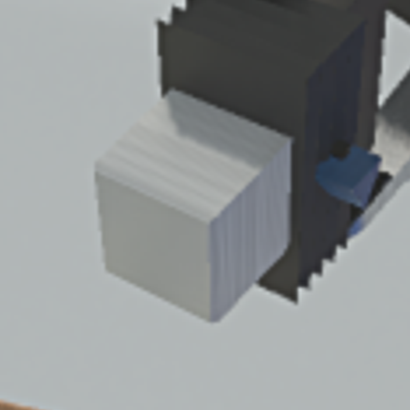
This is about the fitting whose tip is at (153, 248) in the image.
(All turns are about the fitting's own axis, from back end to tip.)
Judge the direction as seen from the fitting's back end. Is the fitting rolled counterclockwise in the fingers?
Yes
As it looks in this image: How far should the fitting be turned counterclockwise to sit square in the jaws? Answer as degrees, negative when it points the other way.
16
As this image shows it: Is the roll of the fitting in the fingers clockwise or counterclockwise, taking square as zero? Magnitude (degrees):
16 degrees clockwise
